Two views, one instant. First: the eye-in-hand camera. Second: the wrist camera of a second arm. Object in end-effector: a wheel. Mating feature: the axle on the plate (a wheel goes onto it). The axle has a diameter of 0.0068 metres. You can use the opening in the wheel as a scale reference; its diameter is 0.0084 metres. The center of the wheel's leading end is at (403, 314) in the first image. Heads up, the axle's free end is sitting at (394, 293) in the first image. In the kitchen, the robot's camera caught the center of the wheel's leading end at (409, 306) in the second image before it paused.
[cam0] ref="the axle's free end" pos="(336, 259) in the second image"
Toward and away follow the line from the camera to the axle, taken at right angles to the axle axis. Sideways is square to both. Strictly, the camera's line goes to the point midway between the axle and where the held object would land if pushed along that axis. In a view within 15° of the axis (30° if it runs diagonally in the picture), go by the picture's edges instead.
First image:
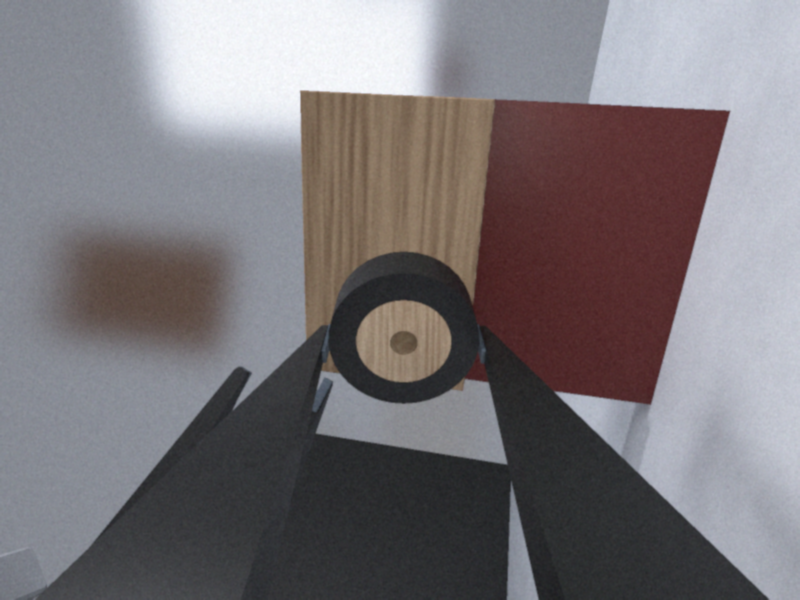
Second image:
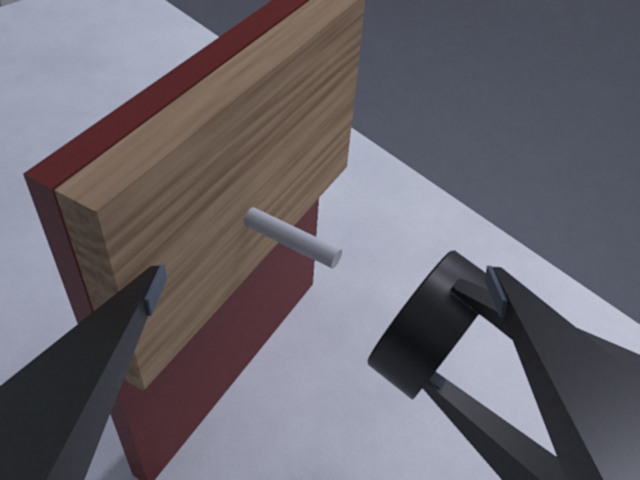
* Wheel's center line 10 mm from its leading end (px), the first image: (403, 329)
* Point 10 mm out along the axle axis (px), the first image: (388, 302)
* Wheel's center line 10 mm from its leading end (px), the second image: (435, 325)
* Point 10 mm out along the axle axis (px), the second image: (364, 272)
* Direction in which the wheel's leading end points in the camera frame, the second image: [-0.78, -0.59, 0.22]
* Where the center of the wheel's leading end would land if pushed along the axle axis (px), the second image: (338, 271)
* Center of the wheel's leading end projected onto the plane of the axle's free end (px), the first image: (416, 290)

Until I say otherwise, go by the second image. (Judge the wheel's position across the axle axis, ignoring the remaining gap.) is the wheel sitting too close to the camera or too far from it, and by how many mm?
too far from the camera, 8 mm

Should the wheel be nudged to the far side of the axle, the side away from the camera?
No

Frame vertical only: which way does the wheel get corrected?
Toward the top

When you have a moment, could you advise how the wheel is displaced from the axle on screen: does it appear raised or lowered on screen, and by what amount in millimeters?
Lowered, 3 mm

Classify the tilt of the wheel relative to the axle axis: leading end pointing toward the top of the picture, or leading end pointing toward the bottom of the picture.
Up

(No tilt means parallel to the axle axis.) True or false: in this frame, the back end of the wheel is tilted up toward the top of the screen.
False

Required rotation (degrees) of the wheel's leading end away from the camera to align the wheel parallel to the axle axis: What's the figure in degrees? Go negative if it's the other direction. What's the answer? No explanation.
+5

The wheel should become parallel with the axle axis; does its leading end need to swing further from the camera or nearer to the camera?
Further

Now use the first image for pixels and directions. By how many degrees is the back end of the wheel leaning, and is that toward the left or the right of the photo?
12°, toward the right.
